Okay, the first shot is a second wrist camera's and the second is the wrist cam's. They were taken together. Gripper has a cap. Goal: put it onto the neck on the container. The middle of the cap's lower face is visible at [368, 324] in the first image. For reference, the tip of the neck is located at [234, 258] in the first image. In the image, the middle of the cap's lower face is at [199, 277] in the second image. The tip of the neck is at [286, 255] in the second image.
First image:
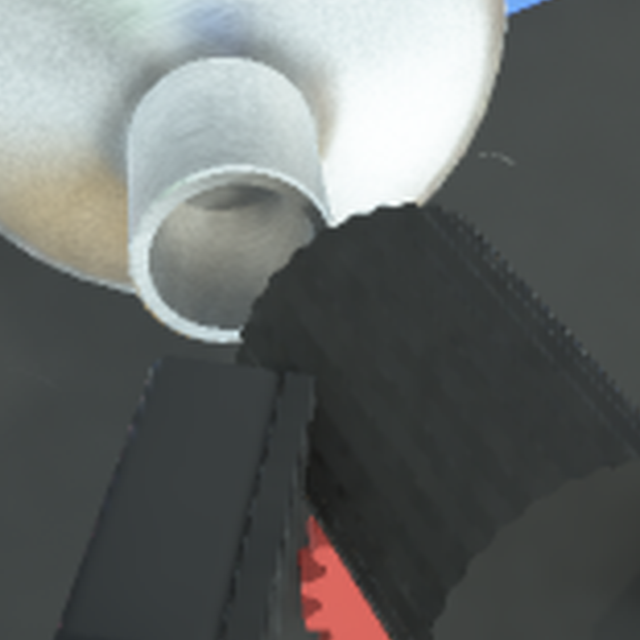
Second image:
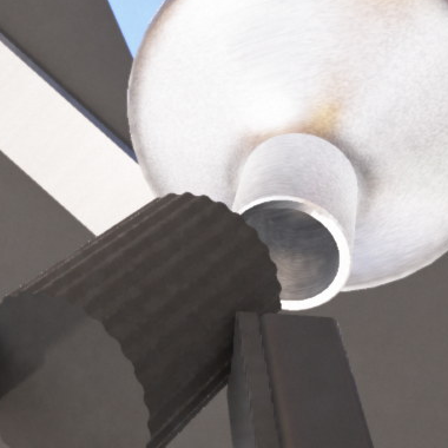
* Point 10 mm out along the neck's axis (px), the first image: [242, 333]
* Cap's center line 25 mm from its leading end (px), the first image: [545, 559]
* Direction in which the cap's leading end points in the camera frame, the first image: [-0.49, -0.40, 0.77]
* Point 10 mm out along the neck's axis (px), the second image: [278, 299]
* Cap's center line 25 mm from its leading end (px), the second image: [79, 376]
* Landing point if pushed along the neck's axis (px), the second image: [211, 240]
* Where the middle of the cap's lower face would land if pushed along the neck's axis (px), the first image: [354, 261]
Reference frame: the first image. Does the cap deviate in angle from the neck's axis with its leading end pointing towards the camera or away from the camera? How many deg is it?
Towards, 8 degrees
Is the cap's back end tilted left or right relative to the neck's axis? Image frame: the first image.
Right
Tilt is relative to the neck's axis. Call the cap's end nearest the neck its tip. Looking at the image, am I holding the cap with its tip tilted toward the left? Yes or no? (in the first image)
Yes
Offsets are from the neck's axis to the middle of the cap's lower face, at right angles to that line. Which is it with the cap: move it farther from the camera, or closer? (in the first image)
Move it closer to the camera, 2.3 mm.
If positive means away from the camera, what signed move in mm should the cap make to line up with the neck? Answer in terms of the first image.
-2.3 mm
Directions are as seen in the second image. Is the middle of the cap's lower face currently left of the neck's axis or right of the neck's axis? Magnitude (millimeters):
Left, 9.4 mm
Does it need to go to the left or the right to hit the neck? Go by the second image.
right
